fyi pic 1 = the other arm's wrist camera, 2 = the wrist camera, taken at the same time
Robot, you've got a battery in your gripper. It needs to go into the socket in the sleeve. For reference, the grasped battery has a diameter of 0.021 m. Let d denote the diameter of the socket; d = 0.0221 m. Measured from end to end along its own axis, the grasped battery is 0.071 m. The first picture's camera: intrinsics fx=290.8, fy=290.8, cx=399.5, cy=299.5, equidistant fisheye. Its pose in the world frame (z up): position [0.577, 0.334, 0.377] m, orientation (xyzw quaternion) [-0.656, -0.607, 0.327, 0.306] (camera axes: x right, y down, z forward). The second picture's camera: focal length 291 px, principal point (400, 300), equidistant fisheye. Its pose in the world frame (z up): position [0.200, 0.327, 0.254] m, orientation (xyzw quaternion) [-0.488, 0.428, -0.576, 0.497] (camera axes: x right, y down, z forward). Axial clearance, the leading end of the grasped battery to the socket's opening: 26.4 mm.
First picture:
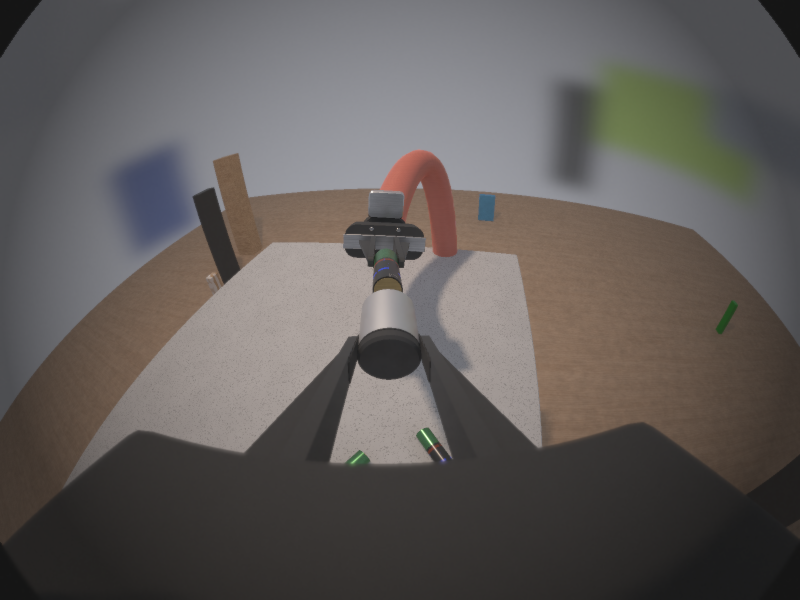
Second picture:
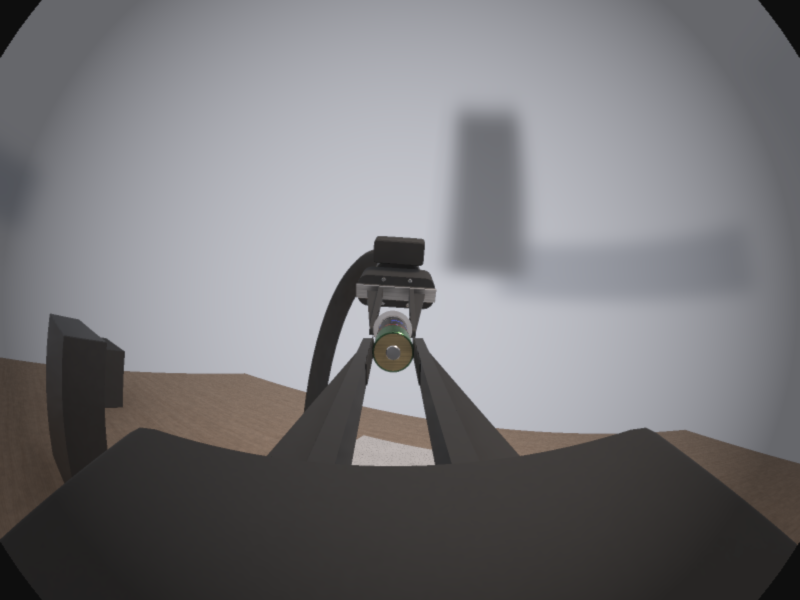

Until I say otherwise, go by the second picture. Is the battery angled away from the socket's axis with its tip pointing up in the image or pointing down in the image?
Up
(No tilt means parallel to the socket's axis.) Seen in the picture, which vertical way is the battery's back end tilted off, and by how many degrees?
Down, 9.0°
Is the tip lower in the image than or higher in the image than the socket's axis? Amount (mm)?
2.0 mm lower
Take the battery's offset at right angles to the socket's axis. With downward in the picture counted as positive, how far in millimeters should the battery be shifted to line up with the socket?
-2.0 mm
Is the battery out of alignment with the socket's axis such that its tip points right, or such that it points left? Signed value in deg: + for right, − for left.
-0.3
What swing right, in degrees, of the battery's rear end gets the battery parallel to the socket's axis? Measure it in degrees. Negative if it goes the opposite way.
-0.3
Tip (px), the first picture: (387, 290)
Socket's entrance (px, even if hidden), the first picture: (388, 311)
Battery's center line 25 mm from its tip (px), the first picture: (386, 277)
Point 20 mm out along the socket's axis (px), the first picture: (387, 293)
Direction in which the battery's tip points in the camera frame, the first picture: [0.06, 0.43, -0.90]
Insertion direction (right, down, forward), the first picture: [0.05, 0.57, -0.82]
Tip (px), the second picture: (392, 332)
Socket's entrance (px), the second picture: (392, 329)
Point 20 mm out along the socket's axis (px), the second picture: (392, 329)
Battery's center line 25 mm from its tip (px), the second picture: (392, 337)
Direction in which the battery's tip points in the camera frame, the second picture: [-0.03, -0.04, 1.00]
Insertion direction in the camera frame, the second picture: [-0.02, 0.12, 0.99]
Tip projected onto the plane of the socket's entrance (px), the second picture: (392, 332)
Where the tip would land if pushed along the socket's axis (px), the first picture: (388, 314)
